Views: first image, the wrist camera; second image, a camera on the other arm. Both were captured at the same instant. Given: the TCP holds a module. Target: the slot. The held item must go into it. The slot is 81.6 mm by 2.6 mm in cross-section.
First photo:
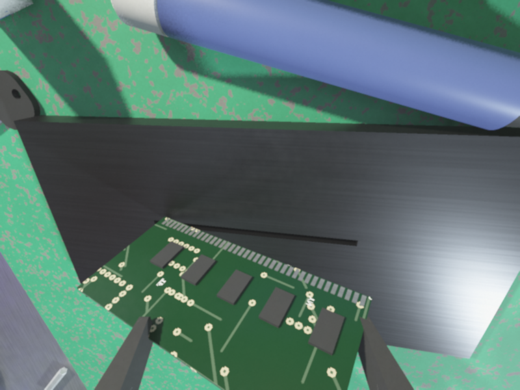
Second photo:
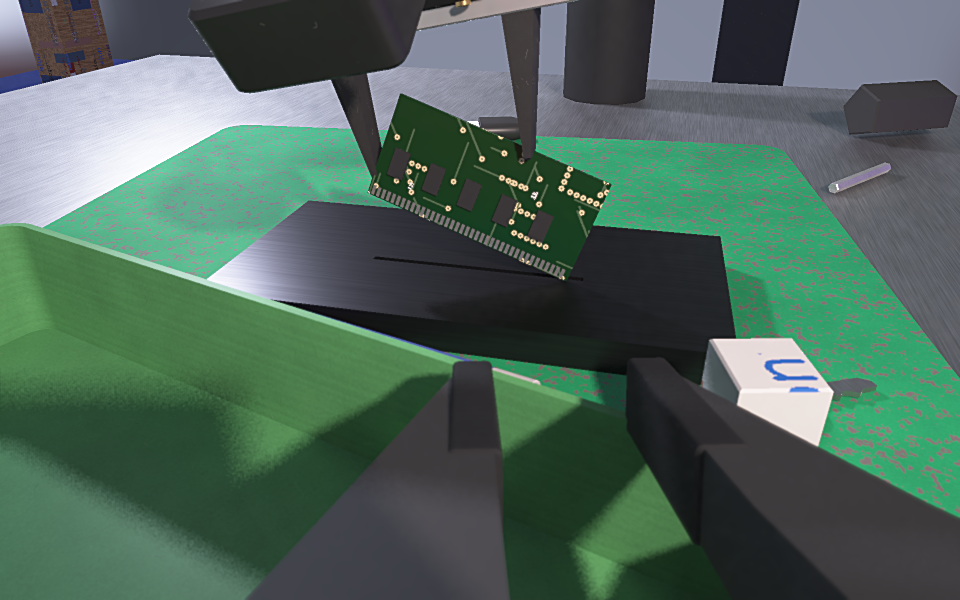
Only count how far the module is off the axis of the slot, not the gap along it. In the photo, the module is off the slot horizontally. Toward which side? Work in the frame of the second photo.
The left side
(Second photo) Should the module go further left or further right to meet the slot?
right
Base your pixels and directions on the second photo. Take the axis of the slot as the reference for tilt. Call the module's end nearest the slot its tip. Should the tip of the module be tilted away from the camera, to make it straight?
Yes
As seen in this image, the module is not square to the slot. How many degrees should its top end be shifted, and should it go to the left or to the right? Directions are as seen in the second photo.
21 degrees, to the left
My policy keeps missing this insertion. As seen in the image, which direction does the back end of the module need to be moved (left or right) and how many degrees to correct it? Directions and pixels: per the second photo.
Left, 21 degrees
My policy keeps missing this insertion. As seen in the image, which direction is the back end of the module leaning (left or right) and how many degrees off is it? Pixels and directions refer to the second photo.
Right, 21 degrees
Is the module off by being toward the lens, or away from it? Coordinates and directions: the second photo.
Toward the lens, 1.1 mm.
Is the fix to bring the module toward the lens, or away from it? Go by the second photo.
Away from the lens, 1.1 mm.
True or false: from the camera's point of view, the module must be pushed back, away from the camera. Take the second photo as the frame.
True
